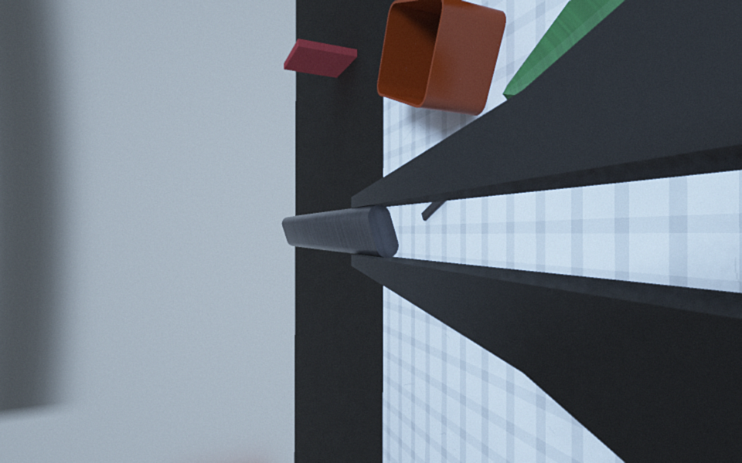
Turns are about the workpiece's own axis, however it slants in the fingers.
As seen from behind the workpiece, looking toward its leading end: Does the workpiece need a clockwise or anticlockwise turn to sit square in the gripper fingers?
clockwise

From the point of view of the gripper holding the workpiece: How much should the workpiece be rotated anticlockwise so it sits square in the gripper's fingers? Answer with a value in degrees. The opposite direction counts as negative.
-18
